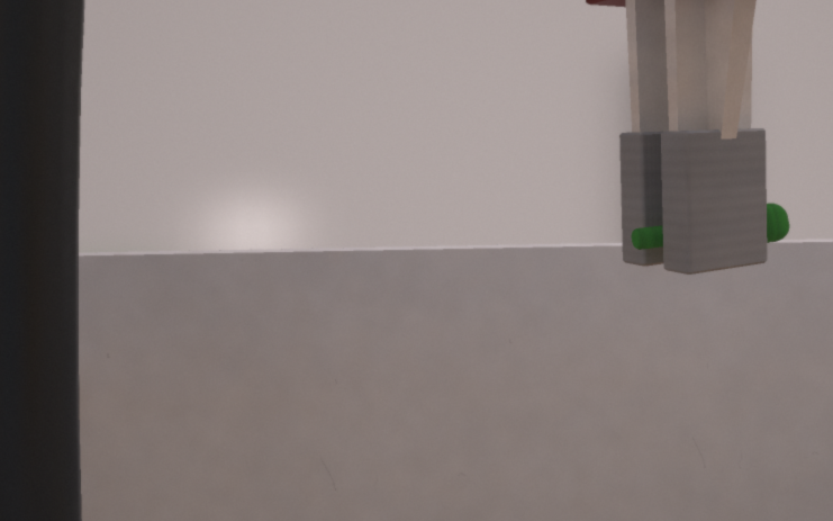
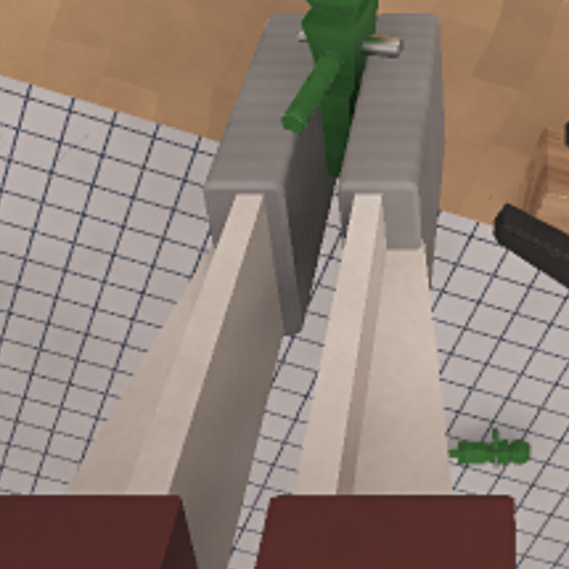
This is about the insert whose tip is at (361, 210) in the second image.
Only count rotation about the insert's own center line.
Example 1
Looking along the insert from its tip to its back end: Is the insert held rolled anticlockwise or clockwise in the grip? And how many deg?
13° anticlockwise
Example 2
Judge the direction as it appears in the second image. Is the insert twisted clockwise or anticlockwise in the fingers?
Clockwise
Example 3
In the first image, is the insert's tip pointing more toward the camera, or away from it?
Toward
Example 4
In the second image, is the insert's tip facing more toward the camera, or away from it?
Away
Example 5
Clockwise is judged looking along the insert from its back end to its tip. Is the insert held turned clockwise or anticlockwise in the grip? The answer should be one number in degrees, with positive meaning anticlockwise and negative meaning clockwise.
-13
